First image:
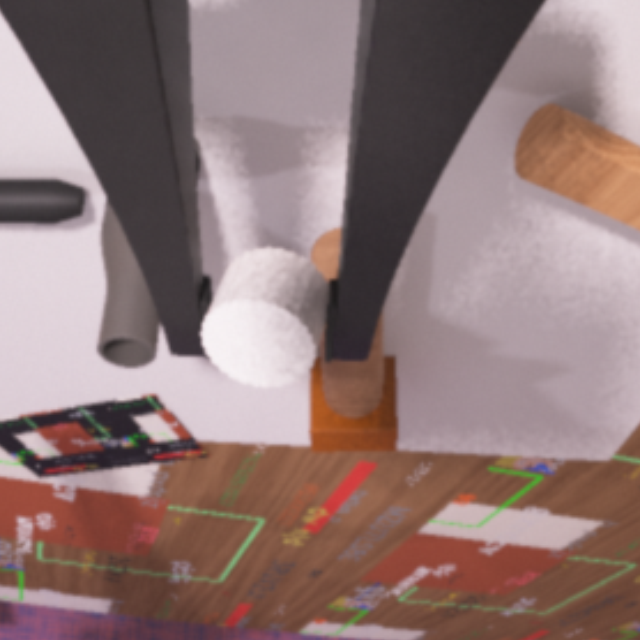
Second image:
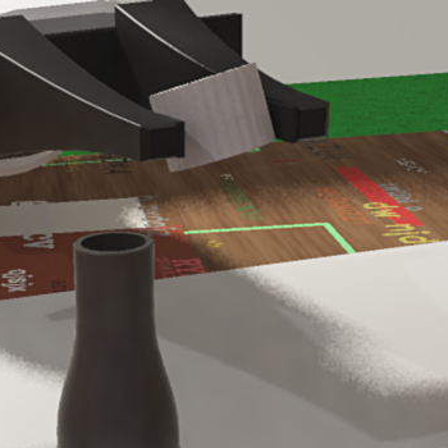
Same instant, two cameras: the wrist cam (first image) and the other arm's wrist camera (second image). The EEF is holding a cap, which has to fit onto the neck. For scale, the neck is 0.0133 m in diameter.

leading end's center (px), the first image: [276, 292]
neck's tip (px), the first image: [126, 352]
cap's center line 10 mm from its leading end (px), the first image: [264, 327]
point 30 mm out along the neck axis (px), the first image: [109, 479]
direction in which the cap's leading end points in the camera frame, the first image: [0.15, -0.76, 0.64]
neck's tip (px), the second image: [113, 242]
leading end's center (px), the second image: [222, 155]
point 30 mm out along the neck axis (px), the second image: [109, 57]
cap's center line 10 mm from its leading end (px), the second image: [208, 104]
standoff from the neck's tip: 4.8 mm
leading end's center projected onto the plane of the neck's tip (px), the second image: [221, 180]
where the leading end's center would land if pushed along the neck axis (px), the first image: [278, 271]
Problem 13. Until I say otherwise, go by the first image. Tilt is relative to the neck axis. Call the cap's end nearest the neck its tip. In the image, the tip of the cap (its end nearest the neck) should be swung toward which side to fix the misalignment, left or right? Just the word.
left
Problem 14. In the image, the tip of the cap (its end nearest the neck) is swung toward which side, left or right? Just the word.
right
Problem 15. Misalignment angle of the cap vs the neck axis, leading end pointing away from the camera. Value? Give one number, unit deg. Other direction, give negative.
13
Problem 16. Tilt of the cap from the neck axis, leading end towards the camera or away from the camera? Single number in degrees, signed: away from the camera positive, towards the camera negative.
13
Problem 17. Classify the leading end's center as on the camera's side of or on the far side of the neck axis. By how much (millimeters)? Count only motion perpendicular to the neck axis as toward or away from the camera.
33.8 mm to the camera's side
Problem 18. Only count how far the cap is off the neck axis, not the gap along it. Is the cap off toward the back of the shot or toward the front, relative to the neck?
Toward the front
